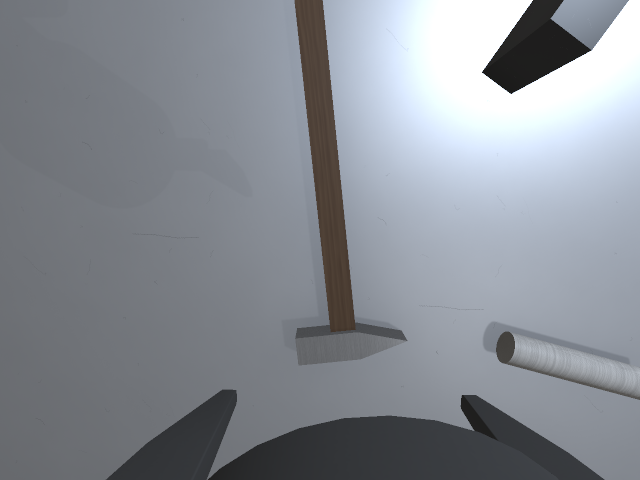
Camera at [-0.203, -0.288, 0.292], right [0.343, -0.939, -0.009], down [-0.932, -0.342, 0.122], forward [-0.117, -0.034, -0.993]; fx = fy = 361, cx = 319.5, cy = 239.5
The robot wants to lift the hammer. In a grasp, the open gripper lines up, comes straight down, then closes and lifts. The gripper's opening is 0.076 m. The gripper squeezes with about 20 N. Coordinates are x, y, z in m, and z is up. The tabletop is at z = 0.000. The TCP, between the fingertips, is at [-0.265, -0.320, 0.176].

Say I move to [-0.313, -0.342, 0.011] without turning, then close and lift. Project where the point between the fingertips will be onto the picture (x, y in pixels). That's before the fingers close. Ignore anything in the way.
[339, 346]

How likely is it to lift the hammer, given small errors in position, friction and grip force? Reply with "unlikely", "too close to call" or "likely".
unlikely

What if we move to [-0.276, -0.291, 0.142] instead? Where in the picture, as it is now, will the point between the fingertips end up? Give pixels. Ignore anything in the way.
[270, 355]

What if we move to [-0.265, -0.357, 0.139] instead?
[420, 378]

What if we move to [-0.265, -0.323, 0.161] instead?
[353, 378]

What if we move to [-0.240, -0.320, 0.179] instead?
[376, 335]

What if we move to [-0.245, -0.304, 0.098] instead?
[323, 276]

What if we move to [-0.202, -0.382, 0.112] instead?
[499, 258]

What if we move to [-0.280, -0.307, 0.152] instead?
[300, 389]

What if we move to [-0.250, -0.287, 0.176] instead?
[270, 327]
